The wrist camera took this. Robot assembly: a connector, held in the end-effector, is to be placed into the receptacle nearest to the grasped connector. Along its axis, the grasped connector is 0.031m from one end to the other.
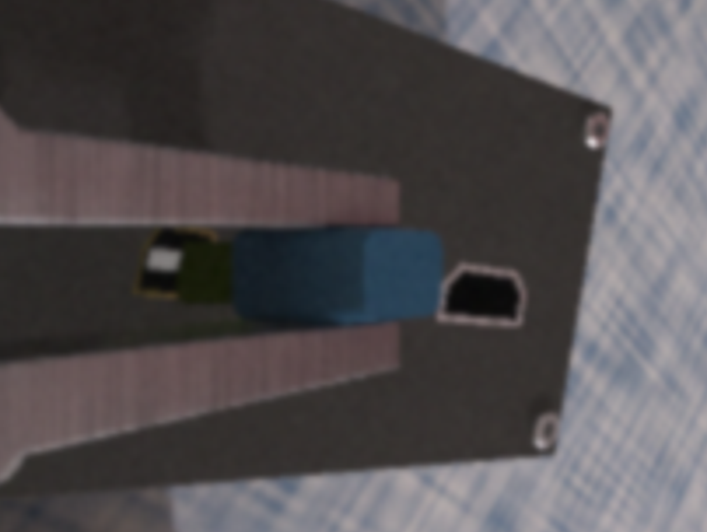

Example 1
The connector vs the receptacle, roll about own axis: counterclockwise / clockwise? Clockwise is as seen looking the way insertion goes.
counterclockwise
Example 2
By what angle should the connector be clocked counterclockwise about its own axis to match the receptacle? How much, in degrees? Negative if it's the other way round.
-7
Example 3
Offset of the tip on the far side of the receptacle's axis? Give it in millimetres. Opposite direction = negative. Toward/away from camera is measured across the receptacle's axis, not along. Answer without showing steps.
1
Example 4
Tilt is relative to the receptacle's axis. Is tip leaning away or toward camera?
toward
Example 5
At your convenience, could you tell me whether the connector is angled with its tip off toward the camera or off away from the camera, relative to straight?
Toward
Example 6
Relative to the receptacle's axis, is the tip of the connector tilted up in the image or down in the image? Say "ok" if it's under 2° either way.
down
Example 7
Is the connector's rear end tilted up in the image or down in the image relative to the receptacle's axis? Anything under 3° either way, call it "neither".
up
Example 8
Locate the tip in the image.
[205, 271]
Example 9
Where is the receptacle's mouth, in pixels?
[180, 262]
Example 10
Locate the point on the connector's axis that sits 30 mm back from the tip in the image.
[398, 274]
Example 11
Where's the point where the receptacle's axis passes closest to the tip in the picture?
[197, 265]
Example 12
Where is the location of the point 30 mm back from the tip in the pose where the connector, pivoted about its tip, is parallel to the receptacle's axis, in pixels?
[366, 303]
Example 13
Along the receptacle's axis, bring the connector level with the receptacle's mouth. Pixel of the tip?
[188, 267]
